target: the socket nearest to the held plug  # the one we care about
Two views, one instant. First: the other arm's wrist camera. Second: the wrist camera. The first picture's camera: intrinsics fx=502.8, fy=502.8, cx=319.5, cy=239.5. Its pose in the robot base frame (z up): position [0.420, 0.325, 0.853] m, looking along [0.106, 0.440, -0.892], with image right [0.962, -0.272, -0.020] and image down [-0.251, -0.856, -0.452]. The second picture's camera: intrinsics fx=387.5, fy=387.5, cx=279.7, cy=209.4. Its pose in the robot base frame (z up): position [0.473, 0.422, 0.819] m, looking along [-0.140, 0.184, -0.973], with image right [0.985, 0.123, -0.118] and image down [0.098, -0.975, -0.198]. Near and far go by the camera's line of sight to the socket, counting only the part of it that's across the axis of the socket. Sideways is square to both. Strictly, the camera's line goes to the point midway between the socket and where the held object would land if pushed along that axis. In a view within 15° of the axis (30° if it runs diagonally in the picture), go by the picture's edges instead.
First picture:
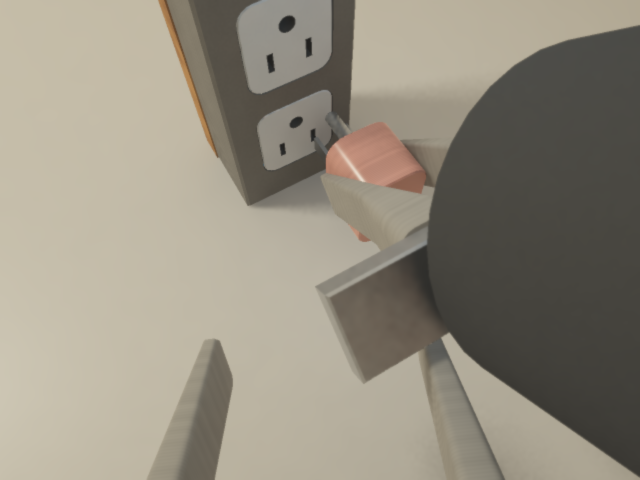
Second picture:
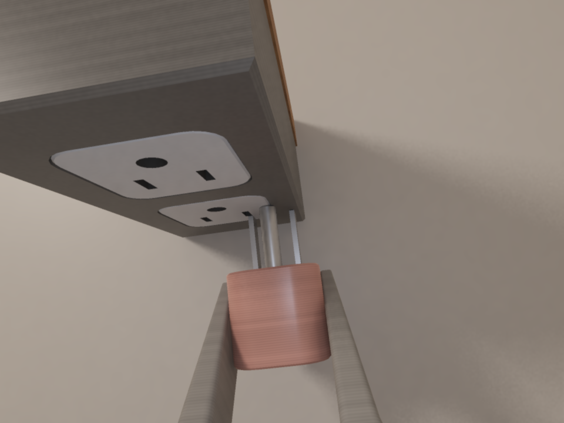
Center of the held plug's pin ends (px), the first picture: (330, 126)
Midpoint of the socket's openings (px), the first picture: (297, 133)
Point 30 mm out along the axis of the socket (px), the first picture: (340, 194)
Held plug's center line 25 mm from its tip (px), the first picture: (366, 174)
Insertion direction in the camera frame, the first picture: [-0.49, -0.77, 0.40]
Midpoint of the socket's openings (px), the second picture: (222, 213)
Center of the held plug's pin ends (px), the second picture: (269, 210)
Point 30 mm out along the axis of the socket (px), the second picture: (231, 319)
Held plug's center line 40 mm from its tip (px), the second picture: (285, 350)
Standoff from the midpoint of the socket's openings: 0.02 cm
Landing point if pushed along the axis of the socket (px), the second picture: (269, 210)
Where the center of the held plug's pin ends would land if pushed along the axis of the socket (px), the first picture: (329, 126)

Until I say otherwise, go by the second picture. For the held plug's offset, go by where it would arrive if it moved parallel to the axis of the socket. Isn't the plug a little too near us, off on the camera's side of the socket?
No

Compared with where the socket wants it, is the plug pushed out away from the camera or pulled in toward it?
Pushed out

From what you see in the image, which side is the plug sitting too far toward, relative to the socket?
The right

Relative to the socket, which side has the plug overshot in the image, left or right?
Right

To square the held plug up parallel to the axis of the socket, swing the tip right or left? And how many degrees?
0 degrees

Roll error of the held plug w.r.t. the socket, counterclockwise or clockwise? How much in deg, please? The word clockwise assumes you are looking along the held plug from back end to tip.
0 degrees

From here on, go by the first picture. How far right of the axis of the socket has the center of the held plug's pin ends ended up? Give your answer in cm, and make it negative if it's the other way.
1.11

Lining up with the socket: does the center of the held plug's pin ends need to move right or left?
Left
